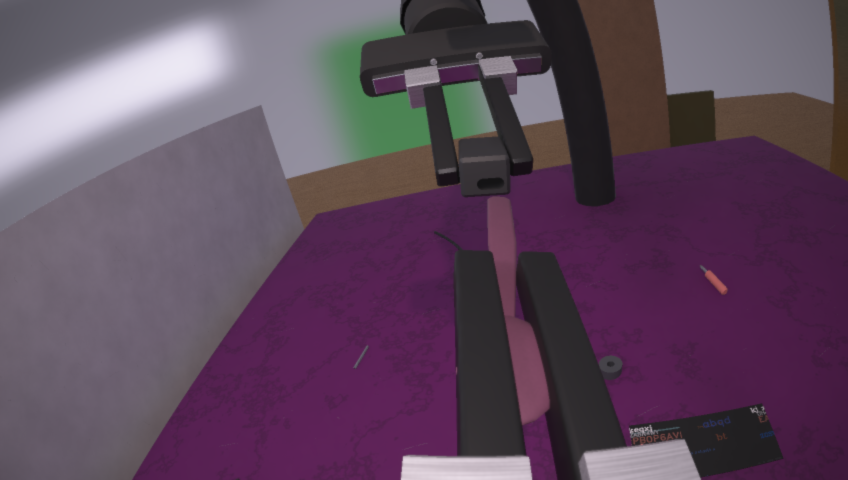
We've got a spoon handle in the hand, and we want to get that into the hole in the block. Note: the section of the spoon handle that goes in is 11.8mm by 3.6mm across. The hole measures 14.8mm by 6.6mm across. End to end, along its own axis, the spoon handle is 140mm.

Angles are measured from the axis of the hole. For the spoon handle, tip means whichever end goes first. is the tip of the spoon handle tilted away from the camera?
yes
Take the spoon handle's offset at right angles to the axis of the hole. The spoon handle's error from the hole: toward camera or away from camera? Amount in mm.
Away from camera, 4.1 mm.
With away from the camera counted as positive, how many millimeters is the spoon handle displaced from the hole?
4.1 mm
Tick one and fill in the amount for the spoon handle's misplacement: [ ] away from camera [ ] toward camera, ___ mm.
Away from camera, 4.1 mm
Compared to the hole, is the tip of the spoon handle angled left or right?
Right.
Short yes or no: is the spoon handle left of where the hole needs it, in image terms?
No
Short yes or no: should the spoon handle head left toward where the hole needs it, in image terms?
Yes
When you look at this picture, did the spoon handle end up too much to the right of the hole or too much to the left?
right
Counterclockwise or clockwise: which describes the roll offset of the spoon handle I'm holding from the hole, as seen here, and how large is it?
Clockwise, 7°.
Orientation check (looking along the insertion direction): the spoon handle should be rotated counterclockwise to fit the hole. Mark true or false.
True
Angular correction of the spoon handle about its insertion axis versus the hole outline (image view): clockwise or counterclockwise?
counterclockwise
